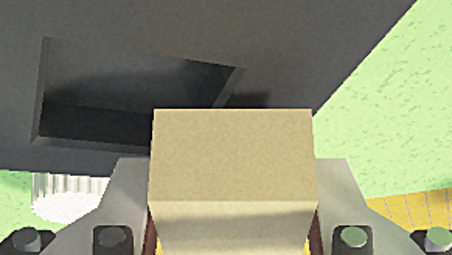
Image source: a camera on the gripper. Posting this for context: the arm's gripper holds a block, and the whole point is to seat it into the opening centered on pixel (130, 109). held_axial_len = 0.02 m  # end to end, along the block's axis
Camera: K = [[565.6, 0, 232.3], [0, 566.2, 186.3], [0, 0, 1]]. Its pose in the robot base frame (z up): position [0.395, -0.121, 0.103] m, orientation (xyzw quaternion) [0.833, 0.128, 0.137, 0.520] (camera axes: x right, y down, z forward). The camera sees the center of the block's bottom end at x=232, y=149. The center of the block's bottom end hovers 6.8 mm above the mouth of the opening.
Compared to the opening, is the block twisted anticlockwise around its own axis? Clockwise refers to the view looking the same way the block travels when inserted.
yes
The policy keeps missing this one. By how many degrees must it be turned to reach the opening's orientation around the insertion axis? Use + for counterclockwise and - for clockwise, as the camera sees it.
-20.8°
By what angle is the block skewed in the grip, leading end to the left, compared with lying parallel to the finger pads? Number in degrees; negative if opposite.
0.0
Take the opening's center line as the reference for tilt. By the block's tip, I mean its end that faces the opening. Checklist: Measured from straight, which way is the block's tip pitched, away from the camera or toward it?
The tip is pitched 1.8° away from the camera.
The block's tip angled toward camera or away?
away
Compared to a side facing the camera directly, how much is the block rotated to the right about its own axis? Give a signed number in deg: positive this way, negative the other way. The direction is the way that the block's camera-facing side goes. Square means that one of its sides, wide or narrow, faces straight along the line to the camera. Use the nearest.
0.0
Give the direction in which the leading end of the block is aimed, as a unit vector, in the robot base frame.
[0.10, 0.00, -0.99]
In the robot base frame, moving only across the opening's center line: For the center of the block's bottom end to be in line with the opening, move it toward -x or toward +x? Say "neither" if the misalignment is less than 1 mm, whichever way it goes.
-x
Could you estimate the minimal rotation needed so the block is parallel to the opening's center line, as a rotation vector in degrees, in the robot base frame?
[0, 6, 0]
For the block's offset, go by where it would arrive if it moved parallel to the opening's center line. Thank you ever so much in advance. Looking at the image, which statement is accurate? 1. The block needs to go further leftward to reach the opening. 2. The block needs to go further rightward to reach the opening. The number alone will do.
1
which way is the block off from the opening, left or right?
right
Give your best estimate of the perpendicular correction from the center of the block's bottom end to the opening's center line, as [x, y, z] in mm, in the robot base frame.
[-22.6, 0.5, 0.0]
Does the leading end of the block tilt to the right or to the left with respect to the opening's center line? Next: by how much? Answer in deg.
5.5 degrees right
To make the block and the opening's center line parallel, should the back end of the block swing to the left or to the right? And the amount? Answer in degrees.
5.5 degrees right
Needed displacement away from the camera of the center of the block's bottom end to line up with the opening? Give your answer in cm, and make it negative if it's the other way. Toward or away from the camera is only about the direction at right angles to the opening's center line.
-0.8
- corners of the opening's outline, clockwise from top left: x=51, y=43, x=237, y=72, x=186, y=156, x=37, y=141
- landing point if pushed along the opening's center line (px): x=230, y=122
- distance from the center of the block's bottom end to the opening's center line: 2.3 cm
